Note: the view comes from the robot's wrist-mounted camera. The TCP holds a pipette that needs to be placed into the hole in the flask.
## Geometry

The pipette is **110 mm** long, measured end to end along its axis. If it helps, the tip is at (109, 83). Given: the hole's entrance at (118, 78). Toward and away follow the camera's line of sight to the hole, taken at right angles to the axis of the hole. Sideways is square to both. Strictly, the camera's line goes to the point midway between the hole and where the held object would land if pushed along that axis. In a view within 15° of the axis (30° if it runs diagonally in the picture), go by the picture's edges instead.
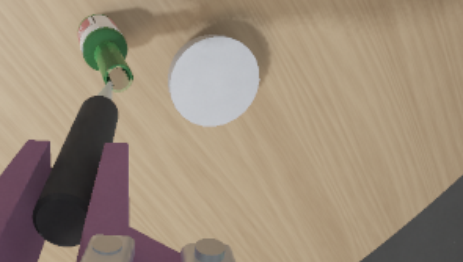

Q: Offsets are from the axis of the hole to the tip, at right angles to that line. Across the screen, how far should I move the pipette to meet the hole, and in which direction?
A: 4.1 mm to the right

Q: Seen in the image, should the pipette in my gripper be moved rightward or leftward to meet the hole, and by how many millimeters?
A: Rightward, 4.1 mm

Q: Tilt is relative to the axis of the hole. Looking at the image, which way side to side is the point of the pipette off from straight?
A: Right

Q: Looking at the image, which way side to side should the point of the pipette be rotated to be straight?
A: Left

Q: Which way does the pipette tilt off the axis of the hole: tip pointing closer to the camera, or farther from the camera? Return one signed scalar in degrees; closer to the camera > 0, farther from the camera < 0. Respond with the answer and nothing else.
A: -8

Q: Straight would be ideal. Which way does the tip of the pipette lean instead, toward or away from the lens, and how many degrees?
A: Away from the lens, 8°
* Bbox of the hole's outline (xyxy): [106, 67, 130, 89]
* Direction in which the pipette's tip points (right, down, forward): [0.02, -0.37, 0.93]
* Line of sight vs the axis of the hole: 20 deg
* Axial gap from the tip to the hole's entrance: 0.4 mm
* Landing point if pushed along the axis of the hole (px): (109, 82)
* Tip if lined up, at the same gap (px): (118, 79)
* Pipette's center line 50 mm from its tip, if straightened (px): (129, 132)
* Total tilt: 13 deg
